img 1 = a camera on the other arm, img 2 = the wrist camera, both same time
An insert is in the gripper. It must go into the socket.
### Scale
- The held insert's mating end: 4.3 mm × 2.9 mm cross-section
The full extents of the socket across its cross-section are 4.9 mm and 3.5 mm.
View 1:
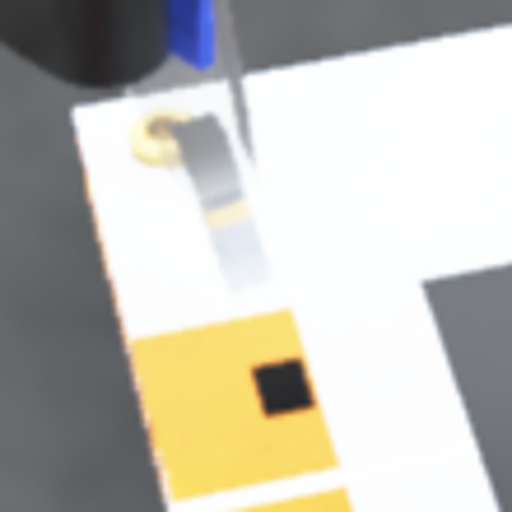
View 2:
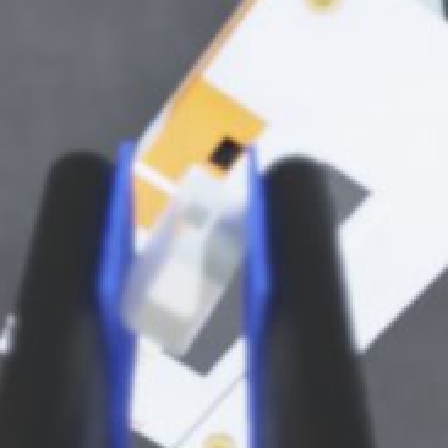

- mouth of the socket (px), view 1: (283, 387)
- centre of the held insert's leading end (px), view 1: (247, 276)
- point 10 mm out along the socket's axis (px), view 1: (267, 271)
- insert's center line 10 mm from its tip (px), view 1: (197, 127)
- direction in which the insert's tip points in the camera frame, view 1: [0.23, 0.82, 0.53]
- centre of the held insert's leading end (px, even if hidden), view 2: (203, 194)
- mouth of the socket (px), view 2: (226, 154)
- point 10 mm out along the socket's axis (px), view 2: (217, 192)
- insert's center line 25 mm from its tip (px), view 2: (192, 237)
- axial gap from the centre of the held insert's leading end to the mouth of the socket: 10.7 mm
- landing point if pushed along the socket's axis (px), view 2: (214, 153)
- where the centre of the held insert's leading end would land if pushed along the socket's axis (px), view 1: (265, 400)
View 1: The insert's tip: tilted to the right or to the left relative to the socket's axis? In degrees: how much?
9 deg right
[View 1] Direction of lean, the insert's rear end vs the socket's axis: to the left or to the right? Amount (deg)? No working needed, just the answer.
9 deg left
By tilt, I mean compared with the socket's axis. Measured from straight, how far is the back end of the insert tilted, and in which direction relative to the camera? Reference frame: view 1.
19°, away from the camera
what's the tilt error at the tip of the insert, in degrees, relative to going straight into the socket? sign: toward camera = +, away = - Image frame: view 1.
+19°
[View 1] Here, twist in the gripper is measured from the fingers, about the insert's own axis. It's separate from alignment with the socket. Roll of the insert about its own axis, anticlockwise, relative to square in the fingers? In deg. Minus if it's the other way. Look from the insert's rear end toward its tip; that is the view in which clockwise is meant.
-31
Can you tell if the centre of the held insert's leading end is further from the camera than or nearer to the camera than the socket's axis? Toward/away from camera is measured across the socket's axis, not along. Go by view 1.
nearer
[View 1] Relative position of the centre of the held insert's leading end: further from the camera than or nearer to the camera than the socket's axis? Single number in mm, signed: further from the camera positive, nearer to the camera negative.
-1.0
